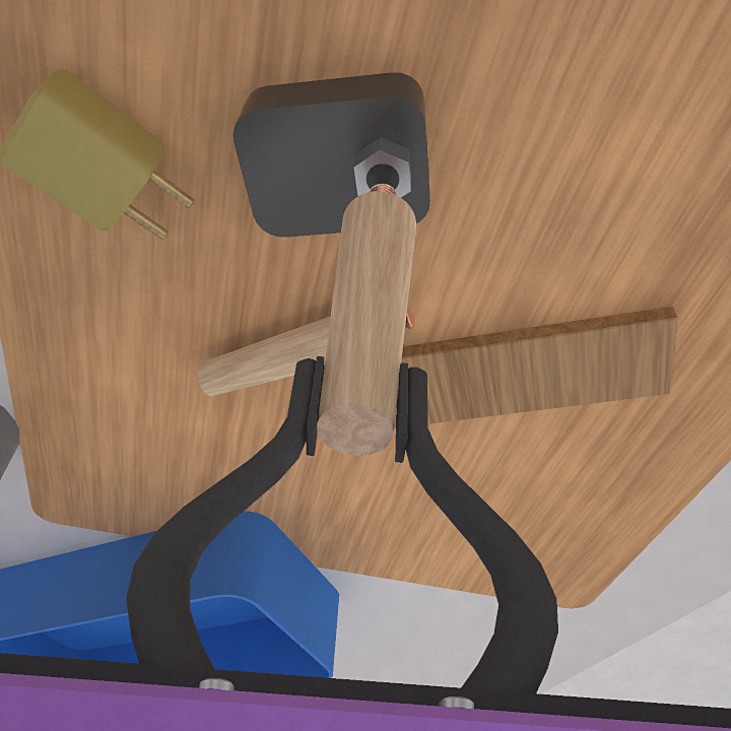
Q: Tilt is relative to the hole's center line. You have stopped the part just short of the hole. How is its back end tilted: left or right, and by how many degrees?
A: Left, 2°

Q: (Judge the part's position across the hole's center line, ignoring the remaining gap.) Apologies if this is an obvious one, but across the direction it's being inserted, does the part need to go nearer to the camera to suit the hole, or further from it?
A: nearer

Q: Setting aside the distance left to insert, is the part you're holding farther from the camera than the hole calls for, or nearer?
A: Farther
